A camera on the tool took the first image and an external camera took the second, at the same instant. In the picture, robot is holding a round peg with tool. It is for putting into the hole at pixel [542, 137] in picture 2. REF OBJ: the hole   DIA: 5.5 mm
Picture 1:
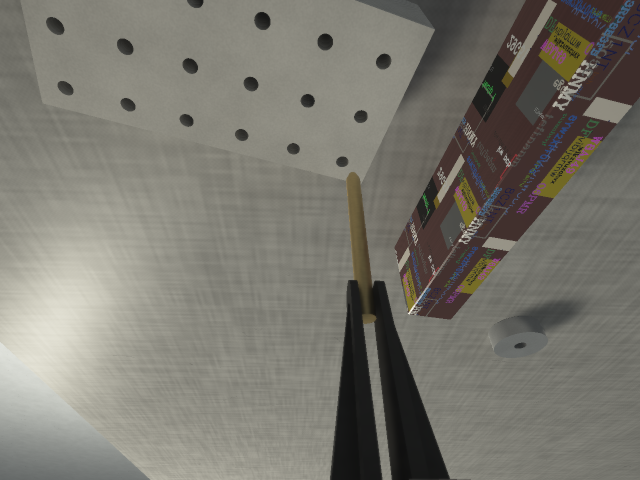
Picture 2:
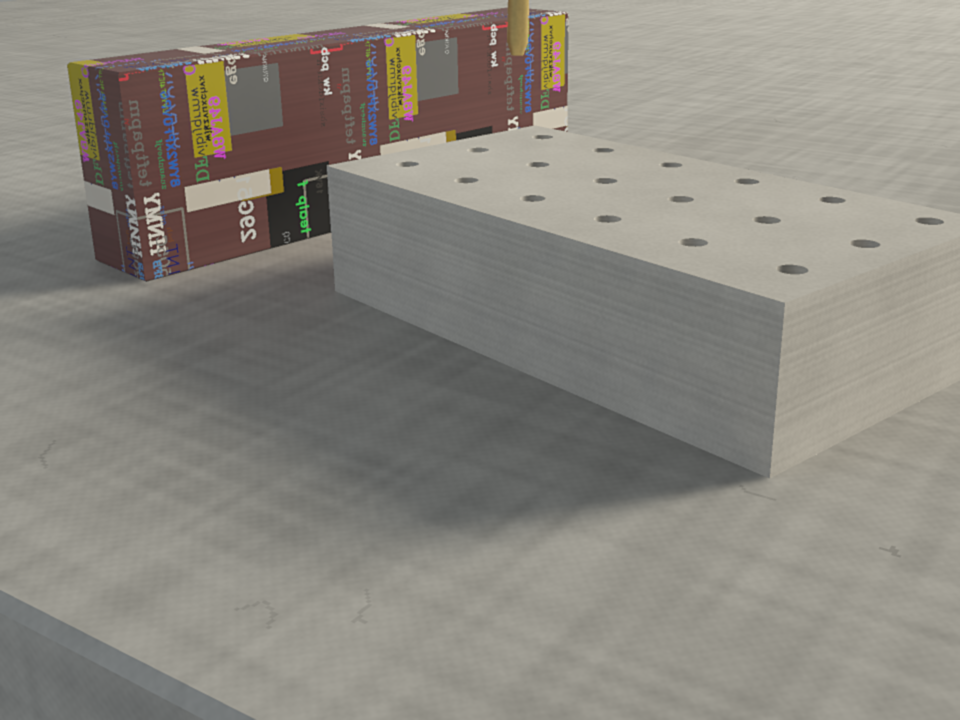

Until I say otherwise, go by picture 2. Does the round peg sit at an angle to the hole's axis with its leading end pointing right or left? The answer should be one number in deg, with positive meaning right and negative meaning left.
-1.6
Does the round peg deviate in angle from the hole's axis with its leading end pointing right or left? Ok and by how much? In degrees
Left, 1.6°
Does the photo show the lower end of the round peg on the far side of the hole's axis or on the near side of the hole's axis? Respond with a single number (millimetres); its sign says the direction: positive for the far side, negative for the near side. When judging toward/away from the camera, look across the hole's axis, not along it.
-6
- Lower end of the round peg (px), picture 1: (352, 175)
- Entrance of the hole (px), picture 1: (342, 161)
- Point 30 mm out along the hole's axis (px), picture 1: (346, 206)
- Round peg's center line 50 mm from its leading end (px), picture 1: (363, 282)
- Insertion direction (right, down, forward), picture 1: [-0.01, -0.71, 0.71]
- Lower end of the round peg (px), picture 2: (517, 54)
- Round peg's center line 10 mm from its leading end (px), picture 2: (518, 13)
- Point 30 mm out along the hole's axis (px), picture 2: (542, 18)
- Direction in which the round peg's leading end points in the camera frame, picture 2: [-0.01, 0.94, 0.34]
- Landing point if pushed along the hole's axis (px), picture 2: (517, 142)
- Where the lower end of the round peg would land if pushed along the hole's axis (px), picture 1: (349, 144)
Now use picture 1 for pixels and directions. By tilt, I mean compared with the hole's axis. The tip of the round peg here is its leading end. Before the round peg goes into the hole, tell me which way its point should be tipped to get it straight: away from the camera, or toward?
Away
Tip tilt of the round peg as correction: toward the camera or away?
As correction, the tip should be tilted 2.8° away from the camera.
